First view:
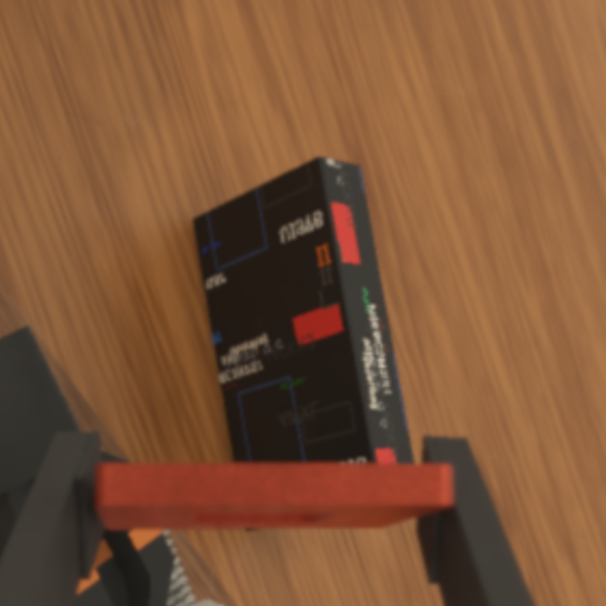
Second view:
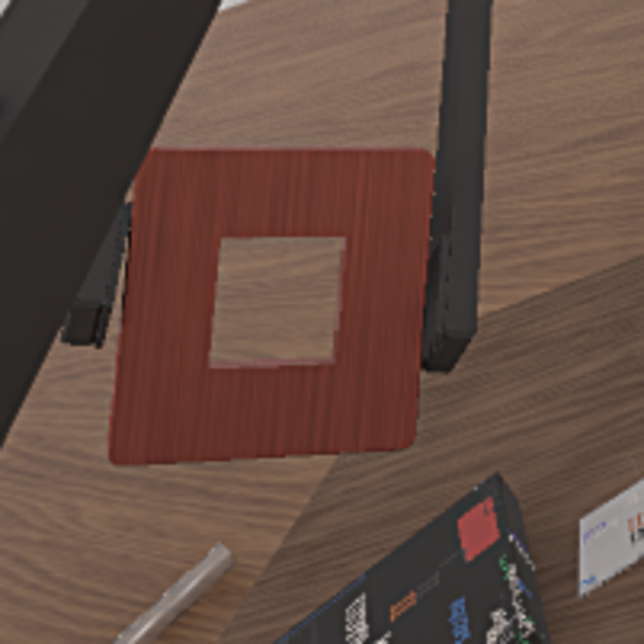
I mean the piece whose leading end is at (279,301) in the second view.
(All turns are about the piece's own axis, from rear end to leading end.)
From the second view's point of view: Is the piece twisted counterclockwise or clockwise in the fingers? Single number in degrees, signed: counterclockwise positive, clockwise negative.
6

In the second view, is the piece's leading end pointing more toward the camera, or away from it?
toward
